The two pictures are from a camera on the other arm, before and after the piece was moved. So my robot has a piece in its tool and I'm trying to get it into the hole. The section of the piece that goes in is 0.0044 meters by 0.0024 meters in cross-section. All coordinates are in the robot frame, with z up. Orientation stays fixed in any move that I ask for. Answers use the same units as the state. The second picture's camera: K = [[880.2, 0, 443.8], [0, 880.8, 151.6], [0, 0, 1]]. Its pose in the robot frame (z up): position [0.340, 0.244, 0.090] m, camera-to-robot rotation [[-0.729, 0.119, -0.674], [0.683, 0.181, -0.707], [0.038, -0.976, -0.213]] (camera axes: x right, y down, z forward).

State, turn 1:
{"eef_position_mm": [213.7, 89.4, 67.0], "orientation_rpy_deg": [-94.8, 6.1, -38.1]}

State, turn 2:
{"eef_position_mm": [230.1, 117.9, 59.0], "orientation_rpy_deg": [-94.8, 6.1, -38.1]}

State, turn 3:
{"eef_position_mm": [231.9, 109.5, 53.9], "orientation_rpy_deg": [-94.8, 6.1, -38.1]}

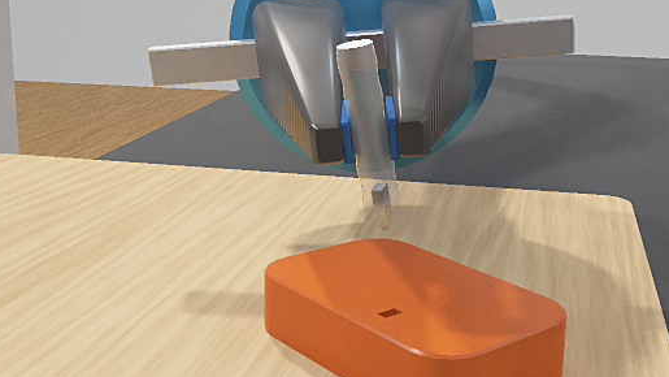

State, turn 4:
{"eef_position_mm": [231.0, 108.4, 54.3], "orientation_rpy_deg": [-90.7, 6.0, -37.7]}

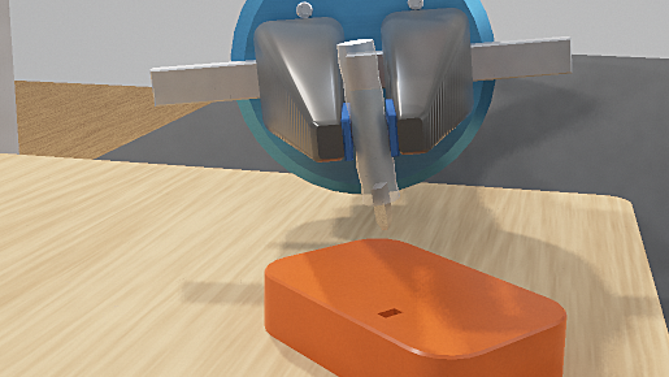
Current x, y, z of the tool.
[231.0, 108.4, 54.3]
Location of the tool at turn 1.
[213.7, 89.4, 67.0]
